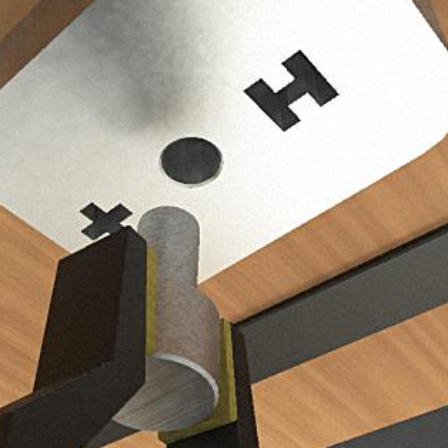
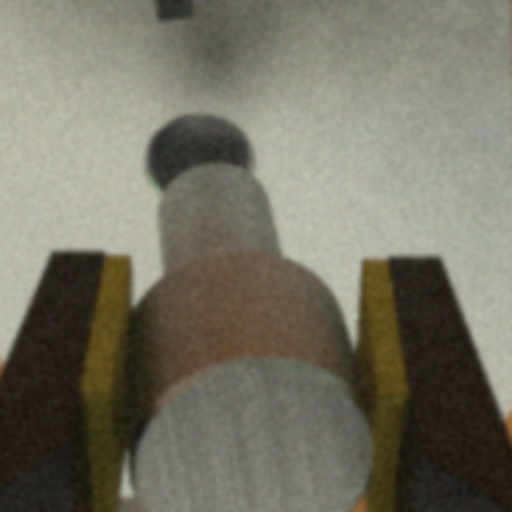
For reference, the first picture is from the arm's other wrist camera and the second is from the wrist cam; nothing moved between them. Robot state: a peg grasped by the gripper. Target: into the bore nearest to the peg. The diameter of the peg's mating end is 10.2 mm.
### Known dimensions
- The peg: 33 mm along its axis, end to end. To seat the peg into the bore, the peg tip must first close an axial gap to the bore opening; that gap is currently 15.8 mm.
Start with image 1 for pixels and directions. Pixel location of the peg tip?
[168, 230]

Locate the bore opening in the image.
[191, 163]

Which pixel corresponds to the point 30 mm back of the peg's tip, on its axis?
[155, 376]

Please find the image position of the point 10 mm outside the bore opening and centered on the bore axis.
[191, 202]

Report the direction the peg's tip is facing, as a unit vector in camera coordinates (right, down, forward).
[0.07, -0.72, 0.69]

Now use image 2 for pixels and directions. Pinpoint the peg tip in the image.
[214, 213]

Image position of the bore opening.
[199, 164]

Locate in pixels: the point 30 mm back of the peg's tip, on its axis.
[249, 432]

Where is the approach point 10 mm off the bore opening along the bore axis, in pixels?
[198, 214]

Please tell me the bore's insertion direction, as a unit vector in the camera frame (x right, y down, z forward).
[-0.02, -0.47, 0.88]

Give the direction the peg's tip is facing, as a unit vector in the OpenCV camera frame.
[-0.11, -0.47, 0.88]

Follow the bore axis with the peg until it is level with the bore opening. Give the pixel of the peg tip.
[214, 132]

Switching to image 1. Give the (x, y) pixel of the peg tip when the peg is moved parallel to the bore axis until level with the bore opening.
[169, 166]

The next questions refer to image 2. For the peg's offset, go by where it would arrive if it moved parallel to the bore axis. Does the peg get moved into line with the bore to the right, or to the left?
left

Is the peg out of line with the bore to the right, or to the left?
right

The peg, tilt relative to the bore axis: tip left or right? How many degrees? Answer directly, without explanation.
left, 5°

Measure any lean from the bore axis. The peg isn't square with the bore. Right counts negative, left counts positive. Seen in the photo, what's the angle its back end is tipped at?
-5°

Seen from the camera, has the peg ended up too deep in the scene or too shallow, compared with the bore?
Too shallow

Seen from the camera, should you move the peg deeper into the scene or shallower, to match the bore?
Deeper

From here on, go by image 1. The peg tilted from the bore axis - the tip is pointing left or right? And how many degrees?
right, 3°

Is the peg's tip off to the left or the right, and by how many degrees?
The right, 3°
